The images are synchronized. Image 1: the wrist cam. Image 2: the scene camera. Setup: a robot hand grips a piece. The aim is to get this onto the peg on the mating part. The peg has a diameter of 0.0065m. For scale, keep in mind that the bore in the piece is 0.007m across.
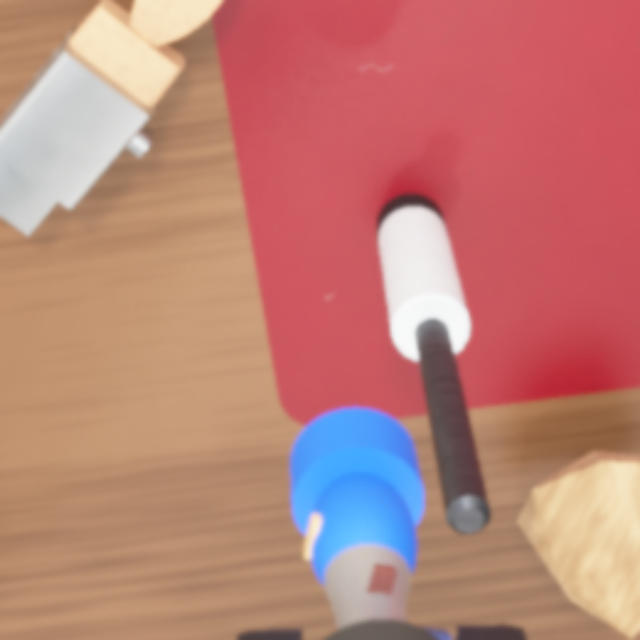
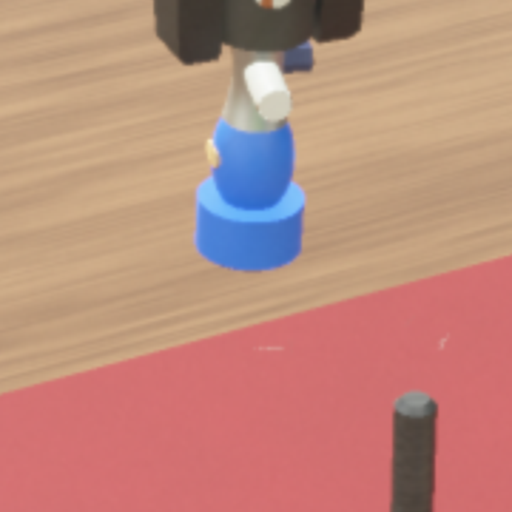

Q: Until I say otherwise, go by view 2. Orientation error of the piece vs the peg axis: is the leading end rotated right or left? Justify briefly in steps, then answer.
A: Leading end at (248, 246)
30 mm back along its center line: (257, 63)
If it were straight, that would be at (250, 61)
The difference has a component of 7.6 px right
At about 7.08 px/mm, that's 7.6 / 7.08 = 1.1 mm
Its tail end leans asin(1.1 / 30) = 2° that way, so its leading end points left
Final answer: Left
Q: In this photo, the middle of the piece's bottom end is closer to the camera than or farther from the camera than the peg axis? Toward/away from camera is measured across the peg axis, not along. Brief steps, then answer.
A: View 2: leading end at (248, 246), peg at (415, 398)
View 1: leading end at (353, 459), peg at (469, 520)
Let g be the gap along the axis, d the offset away from view 2's camera, and s the offset to the right in view 2
s ≈ -24.9 mm
In view 2 it looks 21.5 mm out along the axis: 0.86 g + 0.51 d + 0.01 s = 21.5
In view 1 it looks -9.5 mm out along the axis: 0.61 g - 0.65 d + 0.46 s = -9.5
Solving: g = 17.4 mm, d = 13.3 mm
Final answer: Farther
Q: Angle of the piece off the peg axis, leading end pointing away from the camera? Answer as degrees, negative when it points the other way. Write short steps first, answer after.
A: If it were straight, the piece would be seen about 61° from end-on
It's seen about 61° from end-on
Its tail end leans 61 - 61 = 0°
Final answer: 0
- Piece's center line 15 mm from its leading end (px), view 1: (362, 540)
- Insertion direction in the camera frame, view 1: [0.00, -0.36, 0.93]
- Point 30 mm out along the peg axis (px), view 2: (422, 218)
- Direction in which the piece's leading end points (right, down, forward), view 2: [-0.13, 0.85, 0.51]
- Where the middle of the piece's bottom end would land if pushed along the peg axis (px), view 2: (247, 349)
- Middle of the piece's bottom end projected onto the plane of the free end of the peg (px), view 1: (347, 384)
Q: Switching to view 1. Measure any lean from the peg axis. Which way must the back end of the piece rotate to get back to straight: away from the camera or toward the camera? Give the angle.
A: Toward the camera, 2°
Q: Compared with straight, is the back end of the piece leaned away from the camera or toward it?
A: Away from the camera
